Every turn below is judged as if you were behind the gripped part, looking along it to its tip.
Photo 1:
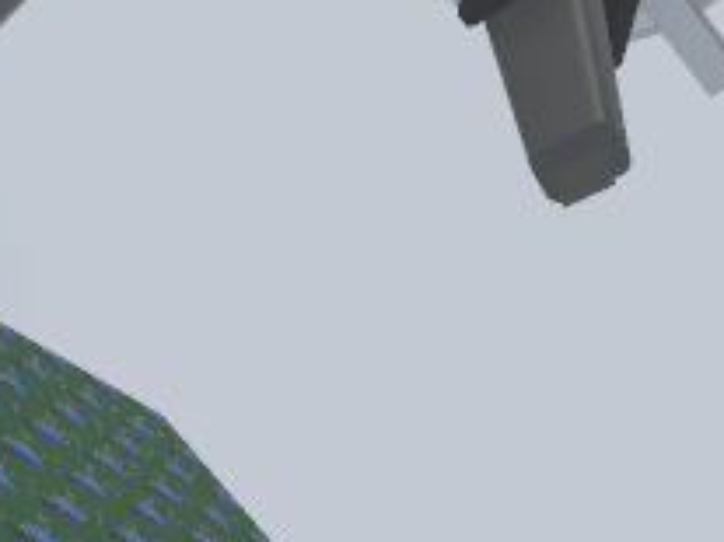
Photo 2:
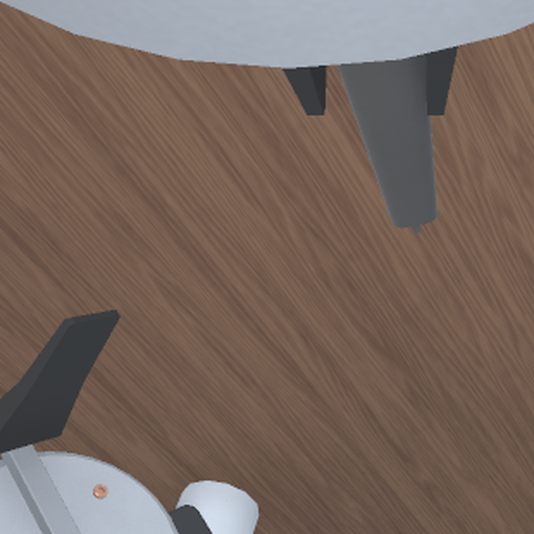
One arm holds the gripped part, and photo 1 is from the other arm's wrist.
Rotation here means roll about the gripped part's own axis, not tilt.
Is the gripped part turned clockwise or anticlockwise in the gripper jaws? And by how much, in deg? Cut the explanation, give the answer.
anticlockwise, 10.2 degrees
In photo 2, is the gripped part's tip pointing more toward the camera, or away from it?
away
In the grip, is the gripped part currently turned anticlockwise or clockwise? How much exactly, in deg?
anticlockwise, 10.2 degrees
